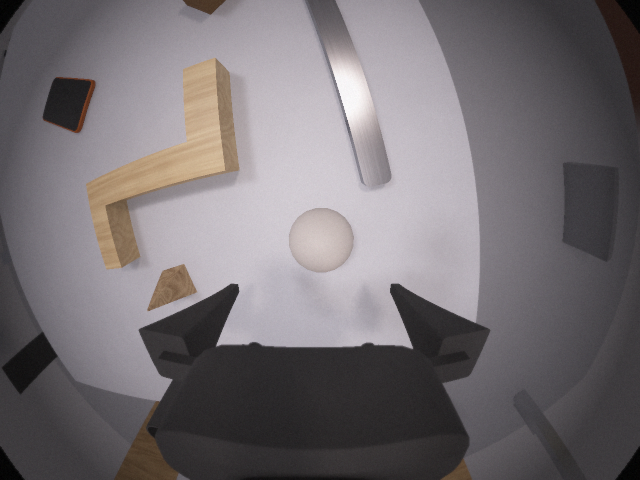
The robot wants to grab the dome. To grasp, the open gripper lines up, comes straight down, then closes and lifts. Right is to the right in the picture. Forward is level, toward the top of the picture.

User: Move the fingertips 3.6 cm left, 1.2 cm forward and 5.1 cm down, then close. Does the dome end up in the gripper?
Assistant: No

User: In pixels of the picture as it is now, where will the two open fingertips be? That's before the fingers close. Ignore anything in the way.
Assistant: (215, 245) and (329, 245)

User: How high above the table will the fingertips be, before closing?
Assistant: 2.0 cm

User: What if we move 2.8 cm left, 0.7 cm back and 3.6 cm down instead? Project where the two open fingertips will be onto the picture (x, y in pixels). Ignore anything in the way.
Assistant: (220, 273) and (340, 274)

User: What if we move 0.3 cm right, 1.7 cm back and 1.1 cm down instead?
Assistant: (250, 302) and (386, 301)

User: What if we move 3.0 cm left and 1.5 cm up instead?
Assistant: (187, 296) and (345, 301)

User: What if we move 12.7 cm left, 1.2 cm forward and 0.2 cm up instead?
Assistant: (100, 264) and (188, 270)

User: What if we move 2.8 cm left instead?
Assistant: (199, 285) and (345, 289)

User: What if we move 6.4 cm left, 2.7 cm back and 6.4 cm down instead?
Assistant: (201, 278) and (296, 281)

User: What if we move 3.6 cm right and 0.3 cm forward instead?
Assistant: (296, 284) and (441, 279)

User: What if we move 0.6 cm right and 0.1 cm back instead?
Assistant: (248, 289) and (399, 288)
